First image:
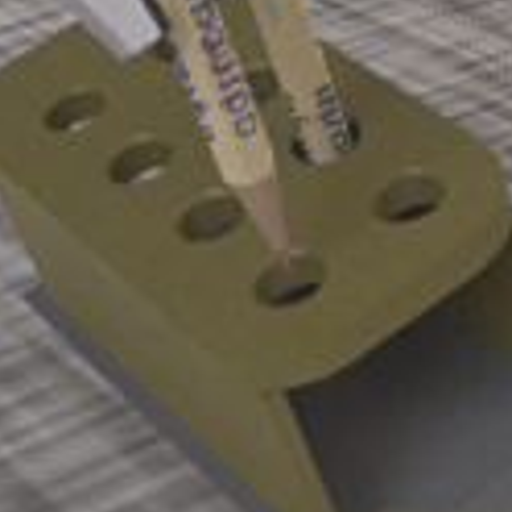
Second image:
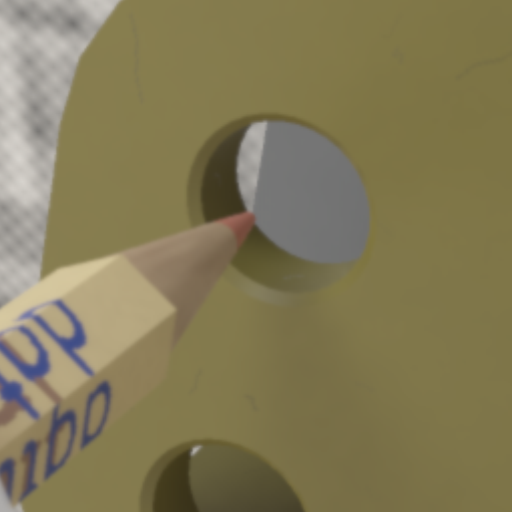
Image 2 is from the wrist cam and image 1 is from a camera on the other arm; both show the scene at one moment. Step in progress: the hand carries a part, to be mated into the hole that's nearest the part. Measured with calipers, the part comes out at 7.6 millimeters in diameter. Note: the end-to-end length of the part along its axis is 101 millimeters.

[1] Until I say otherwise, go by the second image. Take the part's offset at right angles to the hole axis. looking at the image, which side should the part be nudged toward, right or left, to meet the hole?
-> right
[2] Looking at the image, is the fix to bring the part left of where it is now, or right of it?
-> The fix is to bring it right.
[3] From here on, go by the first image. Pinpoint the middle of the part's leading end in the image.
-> (289, 269)
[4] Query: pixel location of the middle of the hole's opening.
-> (289, 277)
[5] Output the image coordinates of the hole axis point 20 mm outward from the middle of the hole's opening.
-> (243, 163)
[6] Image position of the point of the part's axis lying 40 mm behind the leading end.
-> (192, 23)
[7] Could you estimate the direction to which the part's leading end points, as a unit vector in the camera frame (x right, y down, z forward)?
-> [0.23, 0.65, 0.72]
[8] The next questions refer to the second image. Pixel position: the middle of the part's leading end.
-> (249, 218)
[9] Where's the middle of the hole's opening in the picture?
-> (279, 210)
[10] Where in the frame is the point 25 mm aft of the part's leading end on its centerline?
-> (43, 375)
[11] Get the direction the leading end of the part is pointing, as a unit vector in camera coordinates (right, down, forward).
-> [0.53, -0.22, 0.82]
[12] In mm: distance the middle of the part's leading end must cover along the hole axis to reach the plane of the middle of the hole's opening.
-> 2.0 mm
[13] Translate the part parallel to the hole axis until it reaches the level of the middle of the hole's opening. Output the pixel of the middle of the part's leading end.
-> (262, 208)
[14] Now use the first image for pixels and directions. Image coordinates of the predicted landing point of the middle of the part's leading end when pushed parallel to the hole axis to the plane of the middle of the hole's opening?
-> (293, 279)
